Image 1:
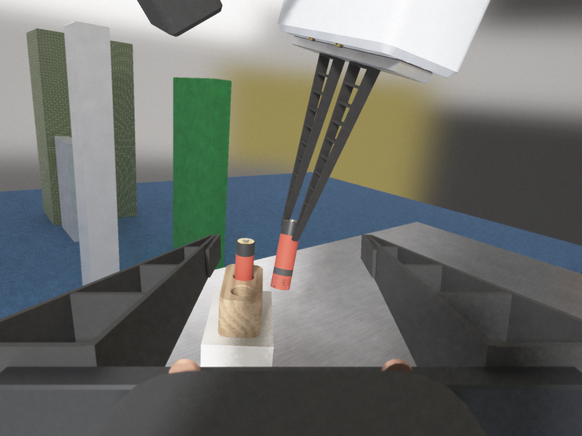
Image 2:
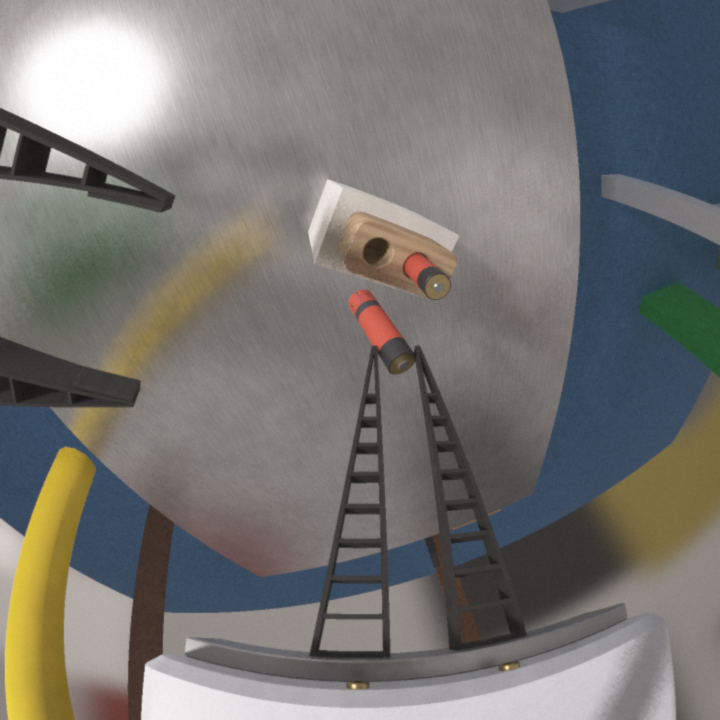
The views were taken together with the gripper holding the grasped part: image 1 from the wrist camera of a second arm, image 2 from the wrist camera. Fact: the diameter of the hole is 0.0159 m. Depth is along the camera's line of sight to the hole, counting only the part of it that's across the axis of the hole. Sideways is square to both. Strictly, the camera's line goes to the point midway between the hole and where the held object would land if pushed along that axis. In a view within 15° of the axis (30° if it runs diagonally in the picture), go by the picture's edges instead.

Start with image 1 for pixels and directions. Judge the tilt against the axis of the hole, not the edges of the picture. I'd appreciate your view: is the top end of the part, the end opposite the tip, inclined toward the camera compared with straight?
No
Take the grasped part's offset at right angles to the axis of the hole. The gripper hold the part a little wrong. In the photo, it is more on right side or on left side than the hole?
Right side
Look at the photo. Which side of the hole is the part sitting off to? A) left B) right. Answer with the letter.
B
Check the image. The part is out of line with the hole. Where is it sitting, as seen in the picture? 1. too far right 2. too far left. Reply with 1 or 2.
1
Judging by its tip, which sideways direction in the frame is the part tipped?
Left
